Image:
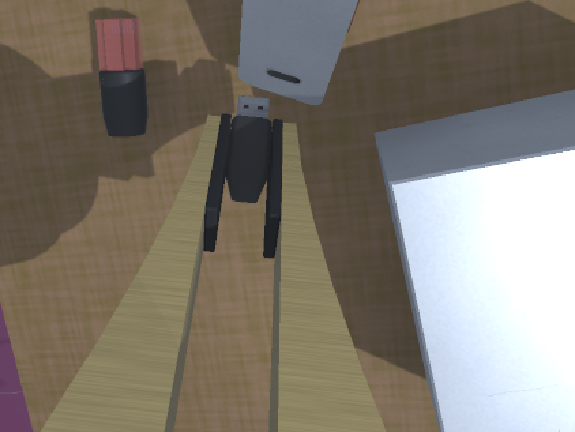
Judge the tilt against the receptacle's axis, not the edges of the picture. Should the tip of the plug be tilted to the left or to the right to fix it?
The tip should be tilted to the right.

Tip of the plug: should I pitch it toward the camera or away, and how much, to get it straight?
Toward, 3°

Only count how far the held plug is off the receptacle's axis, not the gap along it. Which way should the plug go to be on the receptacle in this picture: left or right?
right

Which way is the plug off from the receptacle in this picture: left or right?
left

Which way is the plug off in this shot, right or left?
It's off to the left.

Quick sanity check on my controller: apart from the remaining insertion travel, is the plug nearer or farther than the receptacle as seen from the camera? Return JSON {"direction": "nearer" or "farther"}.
{"direction": "farther"}

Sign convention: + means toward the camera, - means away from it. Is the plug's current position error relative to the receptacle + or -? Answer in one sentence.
The error is -.
